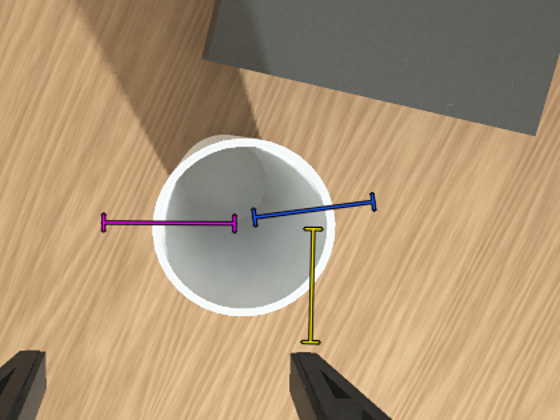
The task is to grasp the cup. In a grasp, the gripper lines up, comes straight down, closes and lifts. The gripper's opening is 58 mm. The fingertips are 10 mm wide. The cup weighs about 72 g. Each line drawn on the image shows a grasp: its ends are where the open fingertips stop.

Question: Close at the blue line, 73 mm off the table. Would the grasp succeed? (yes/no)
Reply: yes
